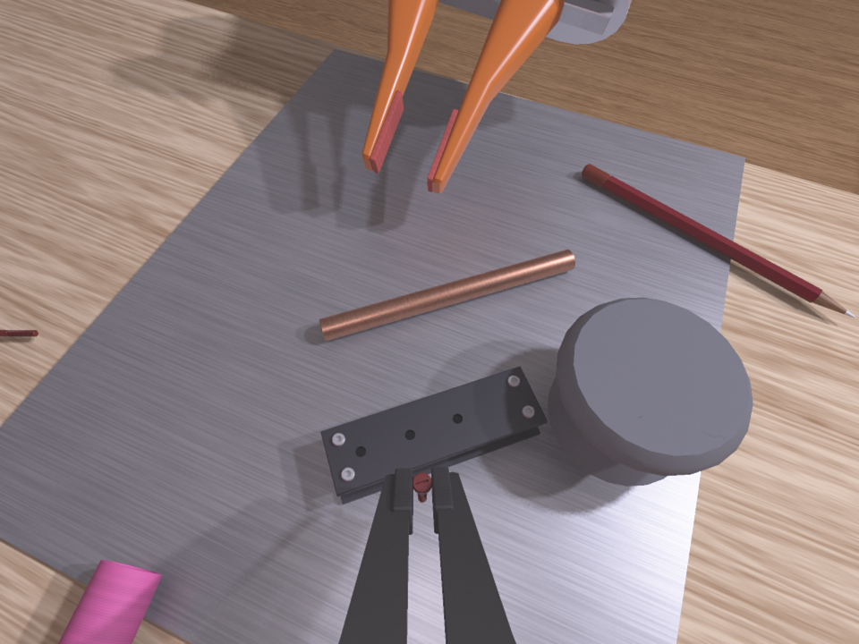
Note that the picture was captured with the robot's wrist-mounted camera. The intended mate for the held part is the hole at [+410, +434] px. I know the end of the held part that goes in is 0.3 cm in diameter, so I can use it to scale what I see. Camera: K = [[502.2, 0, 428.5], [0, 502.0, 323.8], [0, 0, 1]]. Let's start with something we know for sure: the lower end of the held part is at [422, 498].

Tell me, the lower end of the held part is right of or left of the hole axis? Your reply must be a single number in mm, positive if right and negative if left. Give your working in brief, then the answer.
Tip at [422, 498], hole at [410, 434]
Gap along the axis ≈ 8.2 mm
Pushed straight in, it lands at [422, 503]
Its miss has a component of 13.2 px right
Scale that way ≈ 2.87 px/mm
Offset = 13.2 / 2.87 = 4.6 mm
Answer: +4.6
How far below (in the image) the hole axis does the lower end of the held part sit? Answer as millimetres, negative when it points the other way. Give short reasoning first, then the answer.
Tip at [422, 498], hole at [410, 434]
Gap along the axis ≈ 8.2 mm
Pushed straight in, it lands at [422, 503]
Its miss has a component of 68.0 px down in the image
Scale that way ≈ 2.89 px/mm
Offset = 68.0 / 2.89 = 23.5 mm
Answer: +23.5
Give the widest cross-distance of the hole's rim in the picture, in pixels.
11 px
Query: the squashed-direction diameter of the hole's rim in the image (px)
10 px
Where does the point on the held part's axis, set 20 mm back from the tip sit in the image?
[422, 483]
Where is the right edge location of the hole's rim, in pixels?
[415, 434]
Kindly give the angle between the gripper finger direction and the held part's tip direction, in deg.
44 degrees
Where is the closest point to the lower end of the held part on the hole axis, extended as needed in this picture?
[409, 427]
